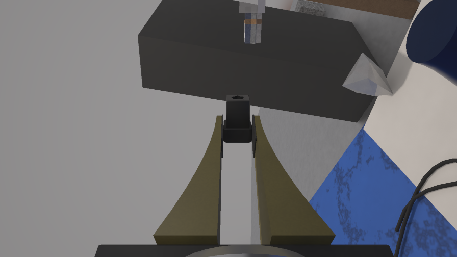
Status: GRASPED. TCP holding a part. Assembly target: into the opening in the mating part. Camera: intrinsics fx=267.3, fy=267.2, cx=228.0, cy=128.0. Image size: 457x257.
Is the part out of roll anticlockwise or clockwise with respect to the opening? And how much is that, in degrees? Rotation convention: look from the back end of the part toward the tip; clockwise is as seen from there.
Can't tell exactly from this view: somewhere between 43° clockwise and 16° clockwise. I'd look again from closer, or from another side.
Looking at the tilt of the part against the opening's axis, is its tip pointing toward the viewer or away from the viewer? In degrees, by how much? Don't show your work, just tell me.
away, 2°
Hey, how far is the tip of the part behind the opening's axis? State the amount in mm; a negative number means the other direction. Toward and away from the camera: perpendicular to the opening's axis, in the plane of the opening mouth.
+4
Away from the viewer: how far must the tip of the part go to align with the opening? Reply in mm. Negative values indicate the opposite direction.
-4
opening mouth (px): x=237, y=97
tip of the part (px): x=251, y=43
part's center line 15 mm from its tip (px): x=252, y=12
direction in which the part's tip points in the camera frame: [0.00, 0.92, 0.40]
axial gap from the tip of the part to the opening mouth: 29 mm
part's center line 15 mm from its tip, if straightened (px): x=252, y=12
